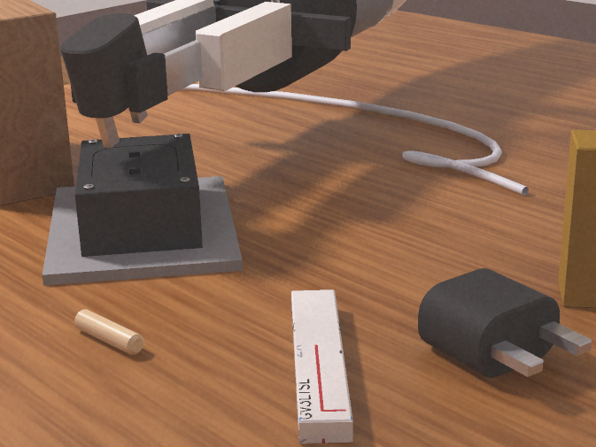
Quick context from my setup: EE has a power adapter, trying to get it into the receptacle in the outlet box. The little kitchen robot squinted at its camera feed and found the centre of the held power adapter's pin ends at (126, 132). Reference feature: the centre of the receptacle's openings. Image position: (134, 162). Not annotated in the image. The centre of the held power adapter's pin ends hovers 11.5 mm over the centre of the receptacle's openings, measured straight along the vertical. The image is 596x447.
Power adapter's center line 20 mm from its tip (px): (115, 91)
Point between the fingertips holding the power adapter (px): (103, 84)
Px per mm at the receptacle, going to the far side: 0.8
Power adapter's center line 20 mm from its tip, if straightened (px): (122, 87)
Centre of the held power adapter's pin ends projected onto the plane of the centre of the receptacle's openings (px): (128, 157)

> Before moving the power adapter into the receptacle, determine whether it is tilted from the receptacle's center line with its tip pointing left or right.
Right

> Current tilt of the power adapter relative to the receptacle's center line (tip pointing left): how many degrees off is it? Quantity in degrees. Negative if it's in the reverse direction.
-9

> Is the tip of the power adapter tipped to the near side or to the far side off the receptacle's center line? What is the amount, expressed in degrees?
9 deg to the far side

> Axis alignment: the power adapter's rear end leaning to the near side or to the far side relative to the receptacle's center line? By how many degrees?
9 deg to the near side

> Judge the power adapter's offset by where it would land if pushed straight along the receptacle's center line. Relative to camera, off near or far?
Far

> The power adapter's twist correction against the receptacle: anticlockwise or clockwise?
The twist correction is anticlockwise.
